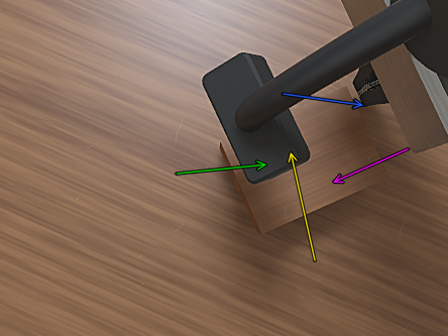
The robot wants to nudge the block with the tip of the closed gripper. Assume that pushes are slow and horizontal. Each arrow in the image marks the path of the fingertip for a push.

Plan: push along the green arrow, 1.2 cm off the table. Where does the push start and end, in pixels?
From (176, 173) to (265, 164)

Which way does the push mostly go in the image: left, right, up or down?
right

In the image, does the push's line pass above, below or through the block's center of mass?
Through it

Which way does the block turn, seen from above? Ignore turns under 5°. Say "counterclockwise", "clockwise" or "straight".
straight
